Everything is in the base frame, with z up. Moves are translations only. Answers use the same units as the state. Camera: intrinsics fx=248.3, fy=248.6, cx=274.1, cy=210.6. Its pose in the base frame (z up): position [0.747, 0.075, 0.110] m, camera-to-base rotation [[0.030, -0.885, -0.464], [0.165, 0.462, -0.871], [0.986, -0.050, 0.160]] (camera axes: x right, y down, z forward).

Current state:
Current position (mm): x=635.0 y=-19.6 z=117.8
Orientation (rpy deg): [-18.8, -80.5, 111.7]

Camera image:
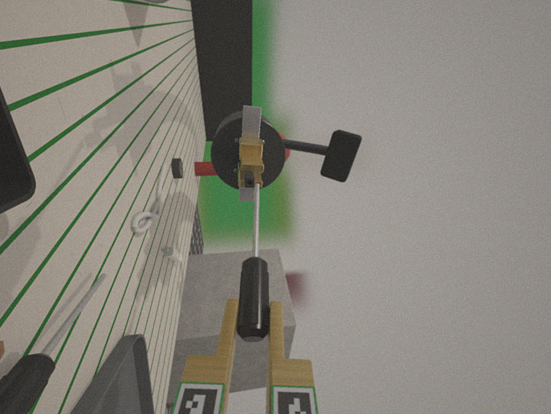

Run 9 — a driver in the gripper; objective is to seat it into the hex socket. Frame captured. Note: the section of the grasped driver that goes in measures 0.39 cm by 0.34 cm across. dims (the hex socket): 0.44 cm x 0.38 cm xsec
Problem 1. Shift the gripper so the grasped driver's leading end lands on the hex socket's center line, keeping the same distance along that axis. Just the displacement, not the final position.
x=0.4 y=-0.2 z=-6.0
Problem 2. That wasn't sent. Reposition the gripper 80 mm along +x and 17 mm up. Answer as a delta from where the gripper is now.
x=80.0 y=0.0 z=17.0
